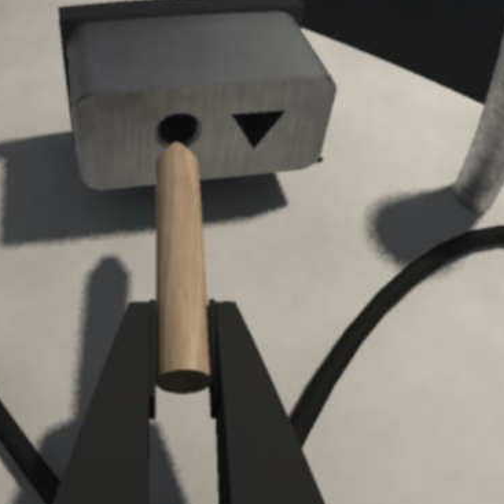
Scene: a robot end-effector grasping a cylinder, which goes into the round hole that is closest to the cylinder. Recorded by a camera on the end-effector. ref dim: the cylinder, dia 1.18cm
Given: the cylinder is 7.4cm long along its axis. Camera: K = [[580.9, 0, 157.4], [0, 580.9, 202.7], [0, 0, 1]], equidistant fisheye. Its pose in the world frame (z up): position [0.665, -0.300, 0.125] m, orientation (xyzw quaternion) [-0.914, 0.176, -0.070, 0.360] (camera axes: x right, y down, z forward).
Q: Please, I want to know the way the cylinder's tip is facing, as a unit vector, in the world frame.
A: [0.37, 0.93, -0.02]

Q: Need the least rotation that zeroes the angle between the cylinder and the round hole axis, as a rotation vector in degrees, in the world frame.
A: [1, 0, 8]

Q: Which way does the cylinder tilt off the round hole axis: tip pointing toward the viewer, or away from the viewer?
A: Away

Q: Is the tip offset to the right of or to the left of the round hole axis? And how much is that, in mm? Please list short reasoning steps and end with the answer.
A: Tip at [176, 147], round hole at [178, 131]
Gap along the axis ≈ 10.0 mm
Pushed straight in, it lands at [170, 125]
Its miss has a component of 6.0 px to the left
Scale that way ≈ 3.28 px/mm
Offset = 6.0 / 3.28 = 1.8 mm
So: 1.8 mm left

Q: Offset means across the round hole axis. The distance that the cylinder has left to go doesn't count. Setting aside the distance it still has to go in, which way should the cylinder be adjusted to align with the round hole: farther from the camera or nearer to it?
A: Farther

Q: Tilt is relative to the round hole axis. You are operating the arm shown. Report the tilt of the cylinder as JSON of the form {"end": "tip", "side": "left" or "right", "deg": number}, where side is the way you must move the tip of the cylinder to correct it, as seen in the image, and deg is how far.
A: {"end": "tip", "side": "left", "deg": 8}
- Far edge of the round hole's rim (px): [182, 145]
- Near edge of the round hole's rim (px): [174, 116]
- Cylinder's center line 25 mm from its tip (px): [178, 210]
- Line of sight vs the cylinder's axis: 41°
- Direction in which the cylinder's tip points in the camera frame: [0.00, -0.72, 0.69]
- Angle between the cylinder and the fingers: 0°
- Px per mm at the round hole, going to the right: 3.3
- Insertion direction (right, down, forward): [-0.14, -0.72, 0.67]
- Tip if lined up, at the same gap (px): [184, 153]
